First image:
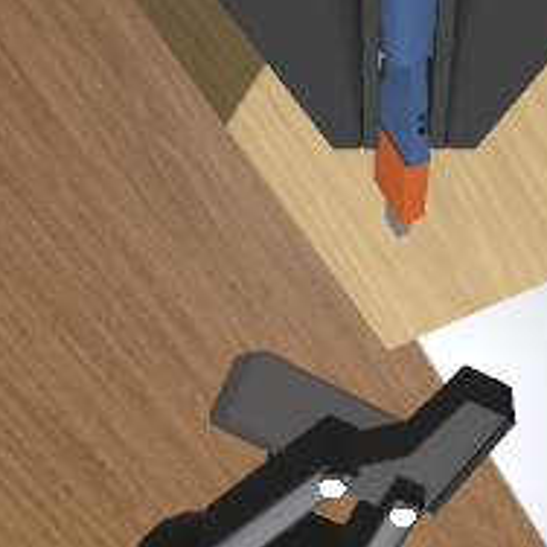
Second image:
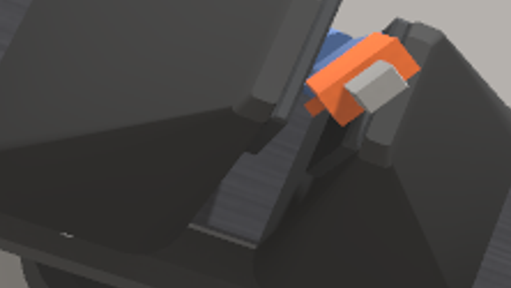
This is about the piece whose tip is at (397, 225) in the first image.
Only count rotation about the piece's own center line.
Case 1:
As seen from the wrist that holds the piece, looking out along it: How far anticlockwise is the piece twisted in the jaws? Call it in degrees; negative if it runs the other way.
30
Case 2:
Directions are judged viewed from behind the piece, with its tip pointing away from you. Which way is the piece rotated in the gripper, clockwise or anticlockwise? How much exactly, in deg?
Anticlockwise, 30 degrees
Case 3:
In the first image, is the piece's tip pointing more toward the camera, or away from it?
Away
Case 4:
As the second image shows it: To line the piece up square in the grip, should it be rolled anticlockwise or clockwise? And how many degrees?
Anticlockwise, 30 degrees
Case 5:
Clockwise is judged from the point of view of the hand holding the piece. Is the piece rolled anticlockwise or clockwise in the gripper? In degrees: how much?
Anticlockwise, 30 degrees
